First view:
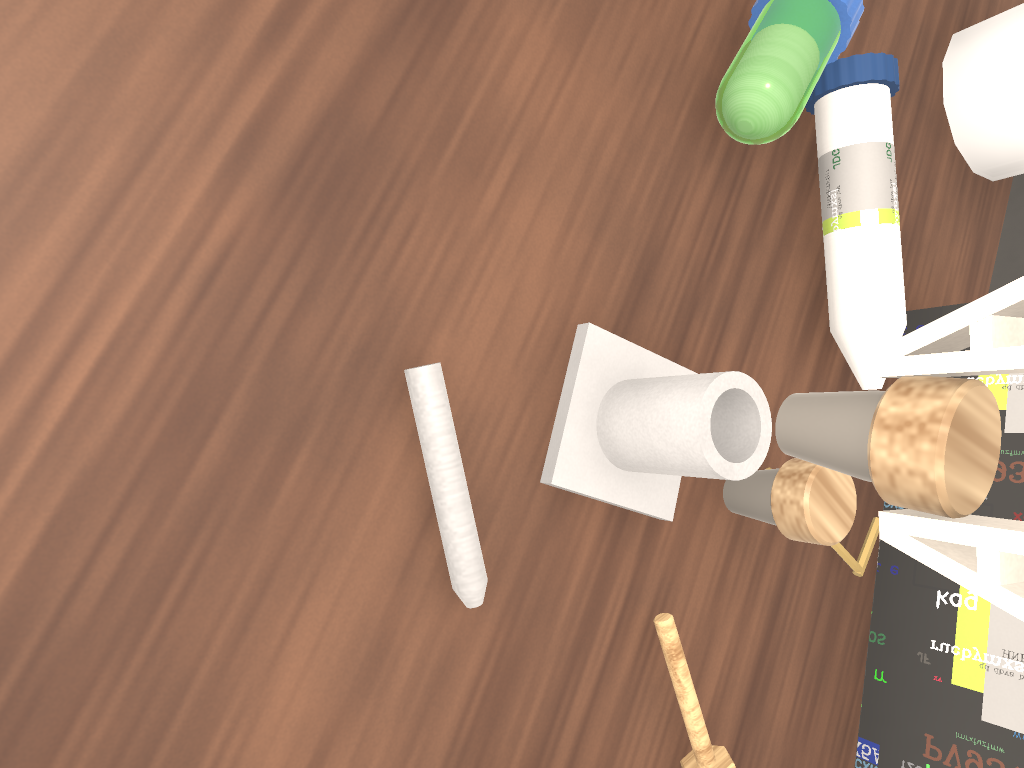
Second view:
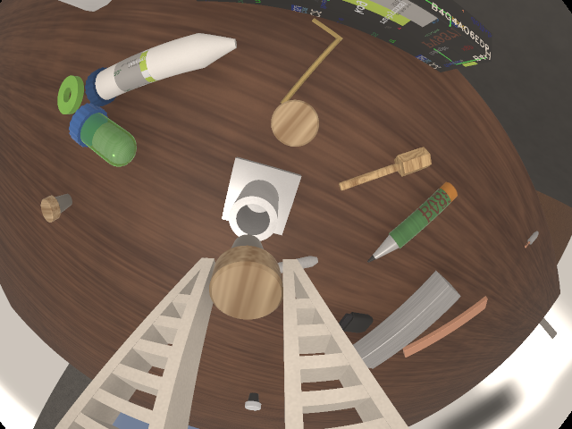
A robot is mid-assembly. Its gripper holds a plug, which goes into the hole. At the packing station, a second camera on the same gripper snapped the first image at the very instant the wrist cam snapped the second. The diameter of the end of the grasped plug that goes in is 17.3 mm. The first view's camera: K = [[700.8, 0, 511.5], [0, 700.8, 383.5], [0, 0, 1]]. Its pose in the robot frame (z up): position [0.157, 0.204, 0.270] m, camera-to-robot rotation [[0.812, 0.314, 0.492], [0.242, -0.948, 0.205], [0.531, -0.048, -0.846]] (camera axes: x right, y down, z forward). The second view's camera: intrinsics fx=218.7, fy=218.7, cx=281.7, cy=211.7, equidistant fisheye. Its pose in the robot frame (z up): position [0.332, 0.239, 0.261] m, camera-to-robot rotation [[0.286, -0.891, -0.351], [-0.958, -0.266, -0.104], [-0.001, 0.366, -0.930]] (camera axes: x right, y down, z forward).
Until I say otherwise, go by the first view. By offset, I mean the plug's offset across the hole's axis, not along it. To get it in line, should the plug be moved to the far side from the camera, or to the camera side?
To the far side from the camera, 5.2 mm.
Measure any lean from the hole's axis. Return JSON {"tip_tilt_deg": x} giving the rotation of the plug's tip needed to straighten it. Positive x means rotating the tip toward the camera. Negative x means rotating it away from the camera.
{"tip_tilt_deg": -4}
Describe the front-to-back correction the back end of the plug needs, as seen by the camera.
Leaning toward the camera
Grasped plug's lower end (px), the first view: x=793, y=424
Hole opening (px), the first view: x=736, y=425
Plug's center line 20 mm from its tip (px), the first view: x=891, y=438
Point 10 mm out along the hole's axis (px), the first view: x=772, y=425
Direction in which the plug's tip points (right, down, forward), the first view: [-0.58, -0.09, 0.81]
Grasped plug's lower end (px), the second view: x=247, y=247
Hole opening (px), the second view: x=252, y=220
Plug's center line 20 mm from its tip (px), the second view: x=246, y=271
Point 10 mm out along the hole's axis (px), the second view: x=250, y=228
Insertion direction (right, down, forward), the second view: [0.00, -0.37, 0.93]
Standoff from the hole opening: 19.4 mm
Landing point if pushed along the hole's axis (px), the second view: x=252, y=228
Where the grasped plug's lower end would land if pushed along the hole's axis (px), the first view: x=721, y=424
